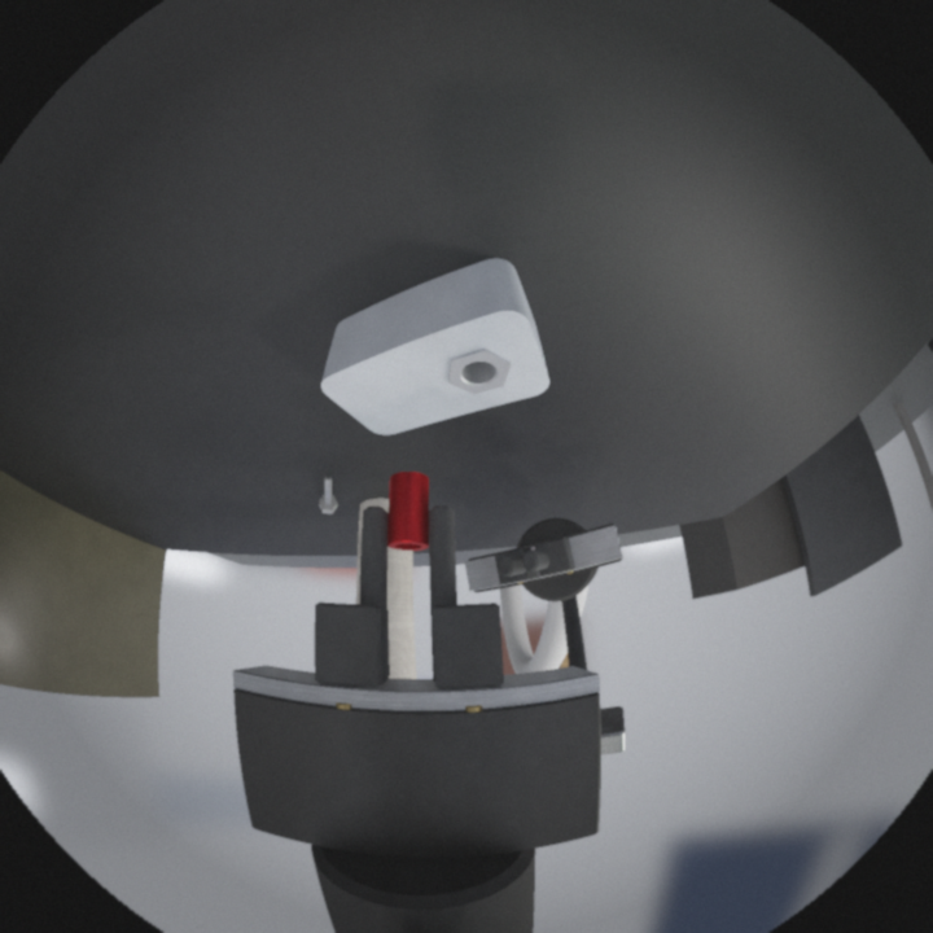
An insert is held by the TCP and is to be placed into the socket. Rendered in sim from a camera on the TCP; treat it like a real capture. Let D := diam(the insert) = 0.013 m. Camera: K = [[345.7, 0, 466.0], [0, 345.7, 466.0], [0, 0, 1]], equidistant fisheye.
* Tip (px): x=409, y=479
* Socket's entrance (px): x=479, y=374
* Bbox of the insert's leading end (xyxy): [389, 471, 429, 487]
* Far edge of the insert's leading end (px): x=411, y=487
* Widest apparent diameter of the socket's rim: 34 px
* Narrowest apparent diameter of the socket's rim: 22 px
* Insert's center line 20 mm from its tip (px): x=408, y=539
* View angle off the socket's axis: 49°
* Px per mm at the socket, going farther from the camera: 1.7
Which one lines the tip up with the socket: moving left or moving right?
Right
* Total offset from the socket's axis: 25.6 mm
